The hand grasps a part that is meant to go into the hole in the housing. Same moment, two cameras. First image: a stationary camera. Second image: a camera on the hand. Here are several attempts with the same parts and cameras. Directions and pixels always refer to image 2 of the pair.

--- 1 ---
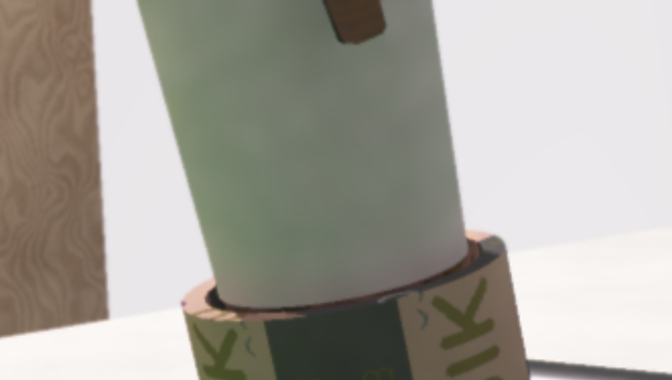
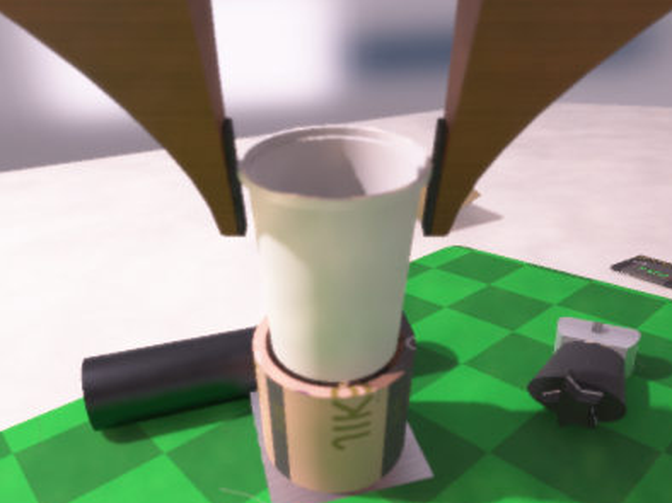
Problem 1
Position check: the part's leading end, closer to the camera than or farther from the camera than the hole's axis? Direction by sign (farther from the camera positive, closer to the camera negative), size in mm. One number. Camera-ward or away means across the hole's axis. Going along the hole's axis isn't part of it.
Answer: 0.0

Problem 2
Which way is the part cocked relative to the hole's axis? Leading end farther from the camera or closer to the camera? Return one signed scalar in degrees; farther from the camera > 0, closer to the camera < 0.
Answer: 0.0
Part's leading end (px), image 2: [334, 337]
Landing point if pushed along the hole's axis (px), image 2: [334, 337]
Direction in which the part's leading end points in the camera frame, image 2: [0.00, 0.80, 0.59]

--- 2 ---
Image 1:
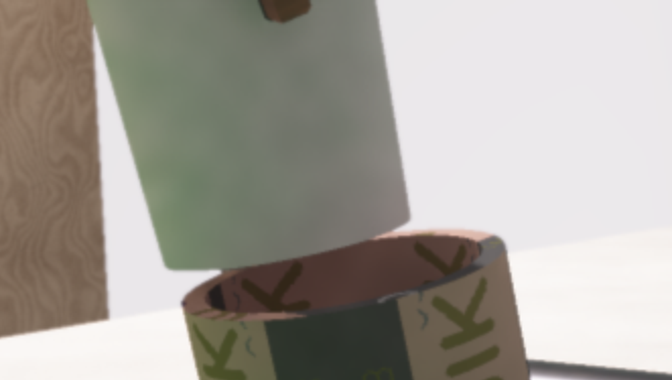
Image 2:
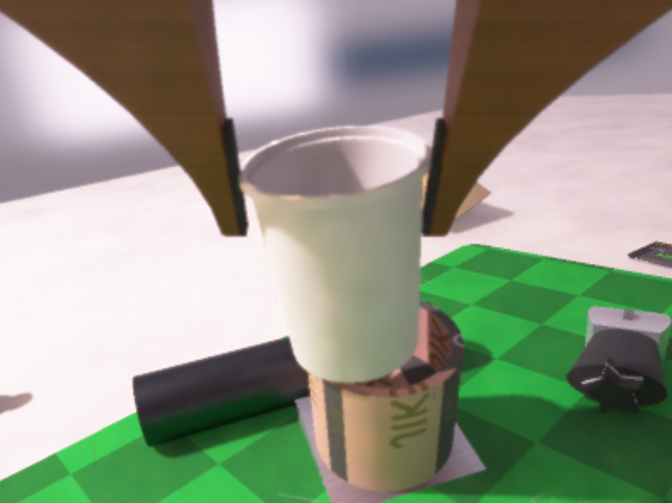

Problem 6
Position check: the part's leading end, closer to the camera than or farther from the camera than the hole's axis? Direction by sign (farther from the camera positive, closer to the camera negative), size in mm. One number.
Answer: -3.9

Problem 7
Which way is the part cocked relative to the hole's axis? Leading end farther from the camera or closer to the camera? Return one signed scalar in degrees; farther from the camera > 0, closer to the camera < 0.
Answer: -0.6
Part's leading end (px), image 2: [355, 338]
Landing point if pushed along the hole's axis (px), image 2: [355, 350]
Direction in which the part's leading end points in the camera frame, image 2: [0.11, 0.81, 0.57]

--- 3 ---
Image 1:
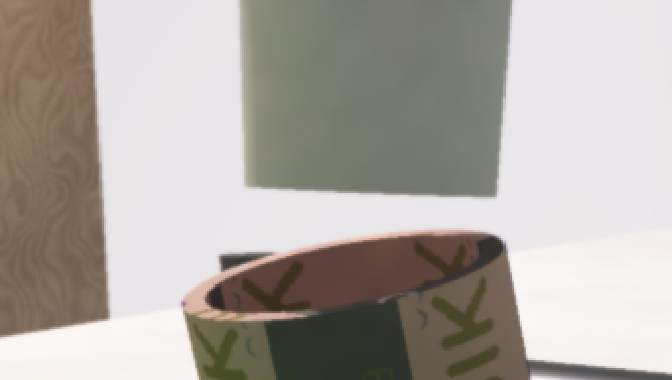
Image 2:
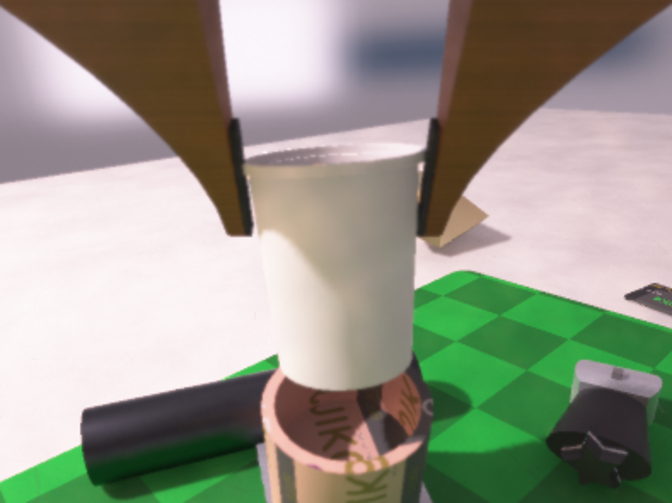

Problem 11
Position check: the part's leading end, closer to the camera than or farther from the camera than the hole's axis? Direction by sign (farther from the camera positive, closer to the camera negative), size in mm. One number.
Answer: 5.8

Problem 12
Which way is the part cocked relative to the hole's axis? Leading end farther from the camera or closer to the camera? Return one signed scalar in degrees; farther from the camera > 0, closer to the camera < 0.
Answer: -15.4
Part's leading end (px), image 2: [345, 356]
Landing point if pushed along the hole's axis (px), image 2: [345, 382]
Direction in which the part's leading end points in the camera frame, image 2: [0.07, 0.93, 0.36]

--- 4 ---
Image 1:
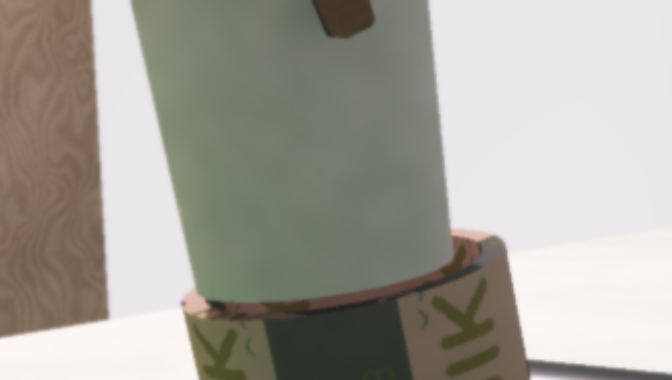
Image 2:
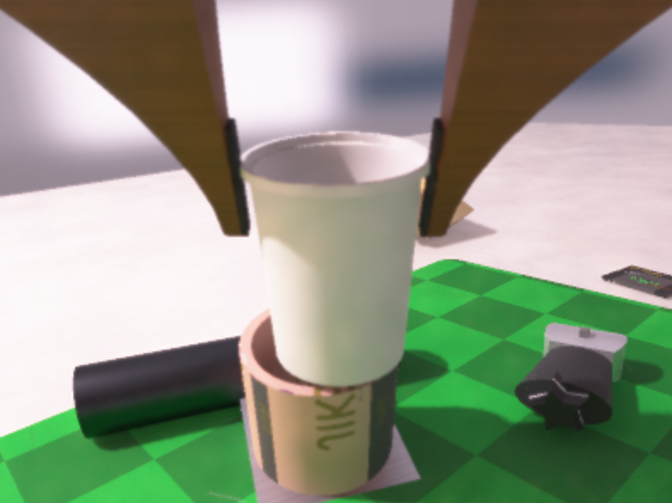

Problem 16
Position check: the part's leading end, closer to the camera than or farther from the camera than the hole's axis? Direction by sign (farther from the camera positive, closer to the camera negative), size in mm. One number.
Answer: -4.6

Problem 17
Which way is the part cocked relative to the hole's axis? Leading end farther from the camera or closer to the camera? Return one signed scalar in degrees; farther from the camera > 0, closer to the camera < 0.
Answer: -3.4
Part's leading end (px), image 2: [340, 344]
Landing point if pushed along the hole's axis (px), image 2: [340, 350]
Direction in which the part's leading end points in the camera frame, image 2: [0.03, 0.86, 0.51]

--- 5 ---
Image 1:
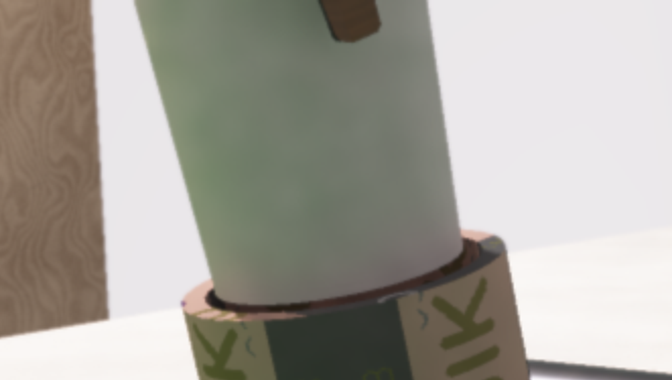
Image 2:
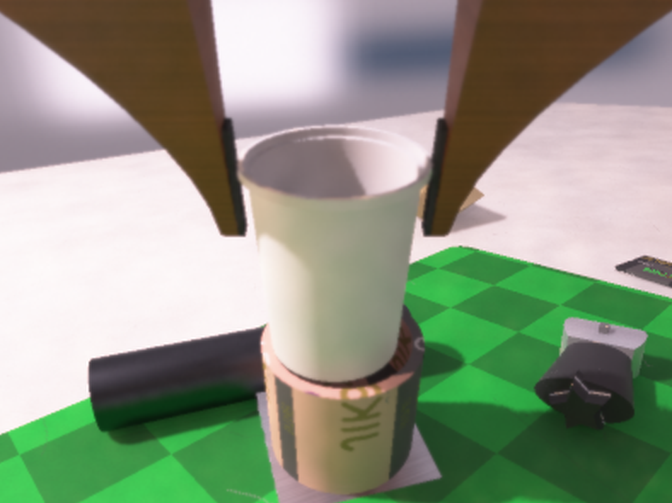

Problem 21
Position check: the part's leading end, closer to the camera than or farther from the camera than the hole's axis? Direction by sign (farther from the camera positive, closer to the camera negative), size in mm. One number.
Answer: 0.3

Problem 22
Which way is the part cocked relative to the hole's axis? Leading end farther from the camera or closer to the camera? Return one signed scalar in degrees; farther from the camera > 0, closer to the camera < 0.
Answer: 0.0
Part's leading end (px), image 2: [334, 337]
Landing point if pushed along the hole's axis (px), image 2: [334, 337]
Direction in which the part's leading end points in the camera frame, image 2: [0.00, 0.80, 0.59]
